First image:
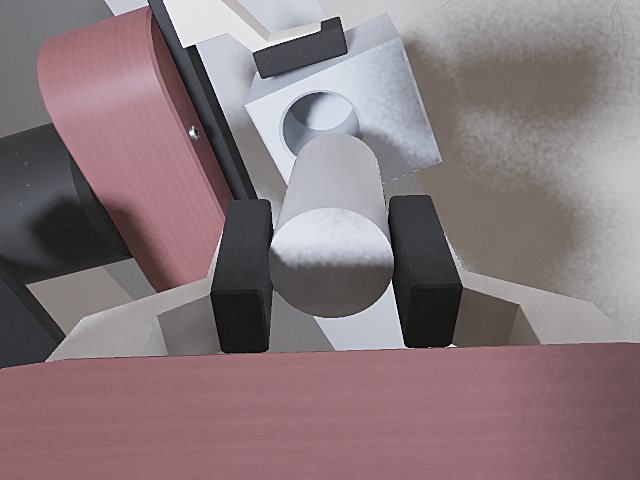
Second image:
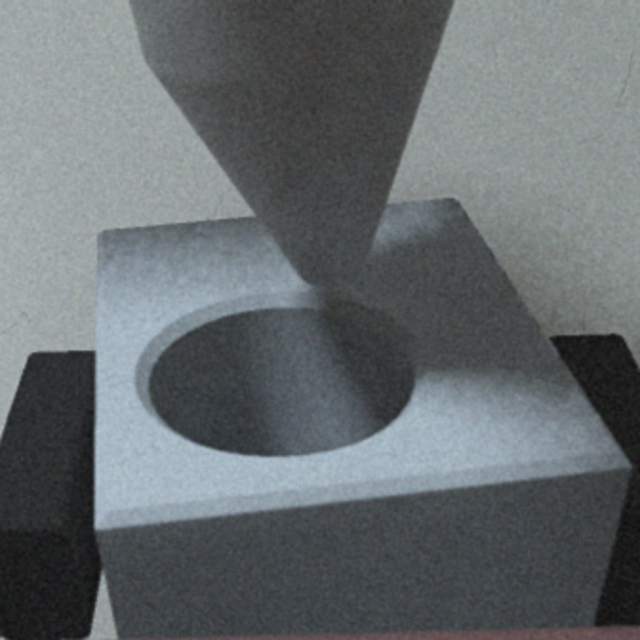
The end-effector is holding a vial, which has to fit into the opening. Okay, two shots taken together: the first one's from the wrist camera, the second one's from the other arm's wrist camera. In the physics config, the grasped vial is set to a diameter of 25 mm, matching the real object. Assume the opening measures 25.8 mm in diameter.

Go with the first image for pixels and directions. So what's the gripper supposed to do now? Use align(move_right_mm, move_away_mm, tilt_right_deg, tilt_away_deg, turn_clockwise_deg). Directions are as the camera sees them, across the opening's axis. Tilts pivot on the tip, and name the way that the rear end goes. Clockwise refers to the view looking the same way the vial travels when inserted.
align(-5.1, -4.0, 2, 7, 0)
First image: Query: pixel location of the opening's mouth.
(321, 131)
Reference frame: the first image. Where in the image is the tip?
(337, 152)
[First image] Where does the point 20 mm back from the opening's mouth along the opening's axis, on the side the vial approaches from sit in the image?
(321, 157)
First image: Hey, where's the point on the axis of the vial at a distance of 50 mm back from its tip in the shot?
(333, 215)
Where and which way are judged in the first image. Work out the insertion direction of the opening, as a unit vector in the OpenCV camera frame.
[0.00, -0.57, 0.82]
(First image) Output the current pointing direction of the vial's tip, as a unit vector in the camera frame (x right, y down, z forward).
[0.05, -0.46, 0.89]
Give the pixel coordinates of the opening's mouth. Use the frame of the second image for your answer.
(280, 365)
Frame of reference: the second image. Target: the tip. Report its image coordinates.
(332, 269)
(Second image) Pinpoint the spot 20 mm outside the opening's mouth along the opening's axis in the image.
(273, 164)
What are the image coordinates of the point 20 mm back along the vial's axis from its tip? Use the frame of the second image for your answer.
(300, 52)
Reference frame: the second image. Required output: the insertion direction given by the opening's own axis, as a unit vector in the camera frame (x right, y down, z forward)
[0.03, 0.77, 0.64]
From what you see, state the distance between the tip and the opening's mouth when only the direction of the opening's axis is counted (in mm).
8.0 mm
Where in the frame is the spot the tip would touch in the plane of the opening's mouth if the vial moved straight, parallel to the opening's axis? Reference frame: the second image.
(331, 341)
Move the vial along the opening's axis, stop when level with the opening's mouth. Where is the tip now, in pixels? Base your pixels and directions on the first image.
(336, 142)
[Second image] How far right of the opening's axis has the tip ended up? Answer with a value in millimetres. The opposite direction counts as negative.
5.0
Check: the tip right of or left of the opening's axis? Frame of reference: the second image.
right
